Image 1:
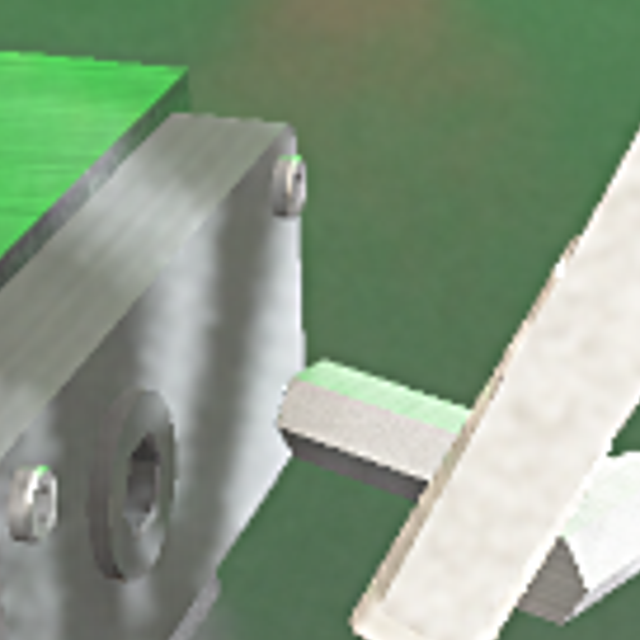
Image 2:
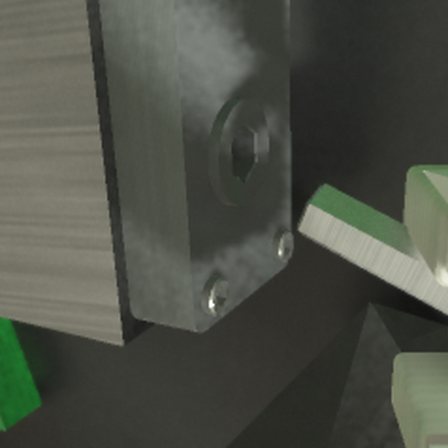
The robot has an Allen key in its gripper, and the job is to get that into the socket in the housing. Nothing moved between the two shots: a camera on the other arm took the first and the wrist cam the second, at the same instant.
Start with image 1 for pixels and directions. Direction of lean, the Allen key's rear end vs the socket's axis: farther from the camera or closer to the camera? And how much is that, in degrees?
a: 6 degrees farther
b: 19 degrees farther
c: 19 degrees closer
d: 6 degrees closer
c

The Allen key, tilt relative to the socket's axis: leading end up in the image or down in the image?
Up

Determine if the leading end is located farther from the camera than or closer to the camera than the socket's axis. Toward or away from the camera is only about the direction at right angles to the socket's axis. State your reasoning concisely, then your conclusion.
Image 1: leading end at (303, 406), socket at (143, 486)
Image 2: leading end at (310, 208), socket at (245, 153)
Let g be the gap along the axis, d the offset away from image 1's camera, and s the offset downward in image 1
s ≈ -8.5 mm
In image 1 it looks 12.5 mm out along the axis: 0.94 g + 0.33 d + 0.01 s = 12.5
In image 2 it looks 6.7 mm across the axis (down is positive): -0.97 d + 0.24 s = 6.7
Solving: g = 16.6 mm, d = -9.0 mm
Answer: Closer

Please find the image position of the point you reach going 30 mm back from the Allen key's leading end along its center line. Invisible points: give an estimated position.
(600, 512)

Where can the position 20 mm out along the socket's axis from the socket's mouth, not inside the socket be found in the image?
(358, 514)

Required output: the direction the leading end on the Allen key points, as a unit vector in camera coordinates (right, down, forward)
[-0.81, -0.34, 0.47]

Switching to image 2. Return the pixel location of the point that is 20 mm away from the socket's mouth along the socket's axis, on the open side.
(364, 165)

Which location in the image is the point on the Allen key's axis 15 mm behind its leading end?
(406, 259)

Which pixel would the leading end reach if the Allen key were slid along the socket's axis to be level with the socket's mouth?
(208, 195)

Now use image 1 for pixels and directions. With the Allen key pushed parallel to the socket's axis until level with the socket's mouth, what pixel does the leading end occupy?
(119, 384)
